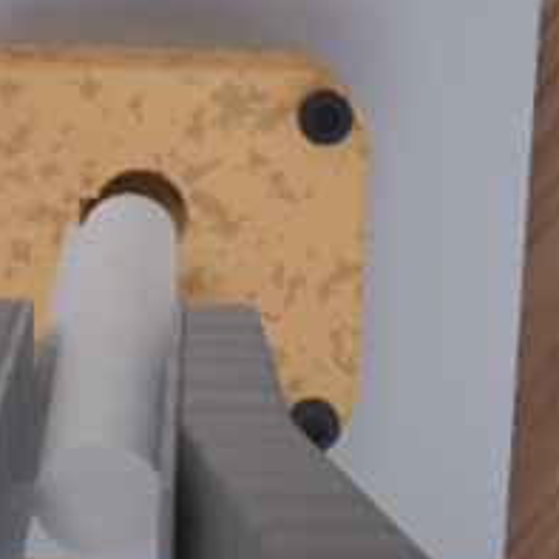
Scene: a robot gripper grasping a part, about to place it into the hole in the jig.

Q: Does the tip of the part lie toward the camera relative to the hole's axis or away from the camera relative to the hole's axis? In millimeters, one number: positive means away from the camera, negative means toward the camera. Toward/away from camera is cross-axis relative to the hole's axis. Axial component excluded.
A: -3

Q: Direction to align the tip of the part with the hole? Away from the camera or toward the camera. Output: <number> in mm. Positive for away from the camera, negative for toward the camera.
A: 3

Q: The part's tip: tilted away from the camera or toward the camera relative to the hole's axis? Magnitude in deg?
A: Toward, 8 deg

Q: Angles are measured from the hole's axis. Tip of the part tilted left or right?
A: Left
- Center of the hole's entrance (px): [139, 216]
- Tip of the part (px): [129, 238]
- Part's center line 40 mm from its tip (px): [104, 449]
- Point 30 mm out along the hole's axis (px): [124, 295]
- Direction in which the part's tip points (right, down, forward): [0.01, -0.33, 0.94]
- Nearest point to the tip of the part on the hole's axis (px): [129, 268]
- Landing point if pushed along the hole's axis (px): [139, 189]
